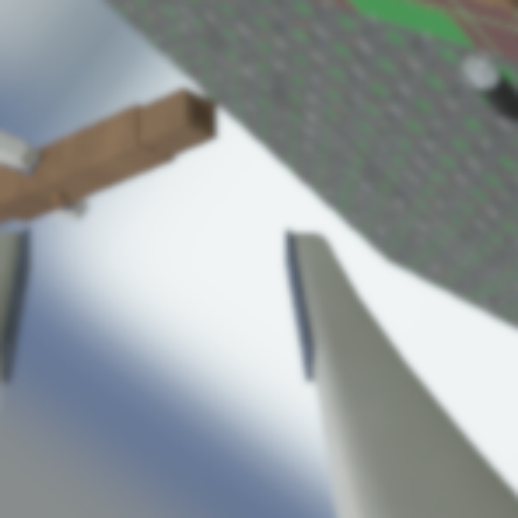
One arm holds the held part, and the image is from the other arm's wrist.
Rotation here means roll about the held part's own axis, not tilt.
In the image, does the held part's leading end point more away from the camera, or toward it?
Toward
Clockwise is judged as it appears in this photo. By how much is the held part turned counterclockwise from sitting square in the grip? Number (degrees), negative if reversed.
18
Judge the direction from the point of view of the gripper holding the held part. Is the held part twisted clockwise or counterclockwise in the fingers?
Clockwise
